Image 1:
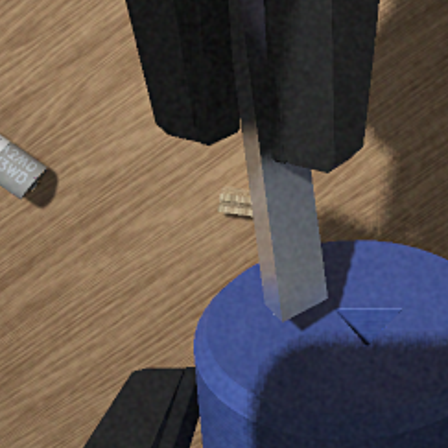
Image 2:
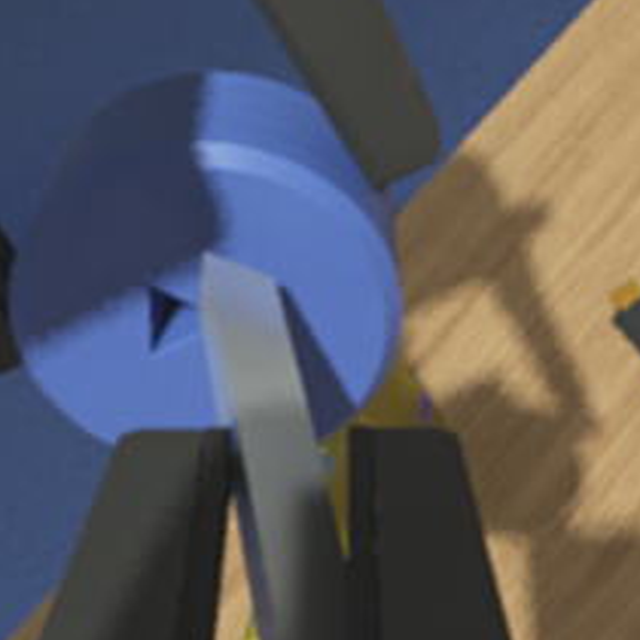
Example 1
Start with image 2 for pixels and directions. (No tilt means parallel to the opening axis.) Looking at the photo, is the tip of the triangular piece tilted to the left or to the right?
To the left.

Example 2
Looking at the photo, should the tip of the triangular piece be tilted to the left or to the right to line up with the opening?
To the right.

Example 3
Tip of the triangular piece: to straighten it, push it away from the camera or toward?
Away

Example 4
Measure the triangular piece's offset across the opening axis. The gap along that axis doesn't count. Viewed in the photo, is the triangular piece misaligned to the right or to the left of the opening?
Right

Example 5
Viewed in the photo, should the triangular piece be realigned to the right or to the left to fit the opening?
Left

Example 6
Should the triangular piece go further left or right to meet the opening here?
left

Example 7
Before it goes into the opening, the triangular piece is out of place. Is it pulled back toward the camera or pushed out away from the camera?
Pulled back

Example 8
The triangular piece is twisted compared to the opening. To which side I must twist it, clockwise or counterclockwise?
Counterclockwise

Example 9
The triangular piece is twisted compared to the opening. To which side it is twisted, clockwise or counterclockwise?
Clockwise
